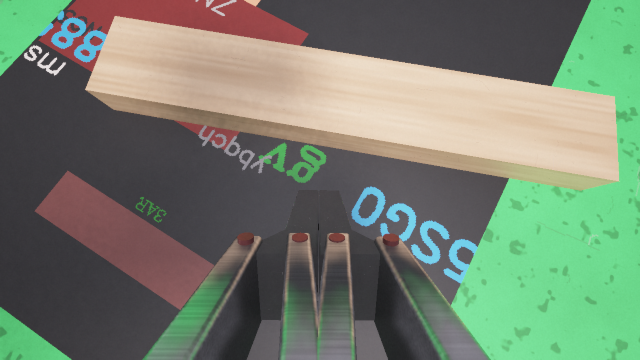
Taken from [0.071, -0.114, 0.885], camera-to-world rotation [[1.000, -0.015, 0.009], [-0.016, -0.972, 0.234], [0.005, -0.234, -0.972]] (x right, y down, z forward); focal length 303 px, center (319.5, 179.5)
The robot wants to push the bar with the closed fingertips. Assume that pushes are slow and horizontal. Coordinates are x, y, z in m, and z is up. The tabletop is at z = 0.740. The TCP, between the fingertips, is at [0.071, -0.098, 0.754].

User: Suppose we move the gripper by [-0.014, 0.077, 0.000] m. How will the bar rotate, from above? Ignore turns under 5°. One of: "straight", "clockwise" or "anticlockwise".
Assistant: clockwise

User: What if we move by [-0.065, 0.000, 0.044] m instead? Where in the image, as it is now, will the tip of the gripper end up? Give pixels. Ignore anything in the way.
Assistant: [96, 199]
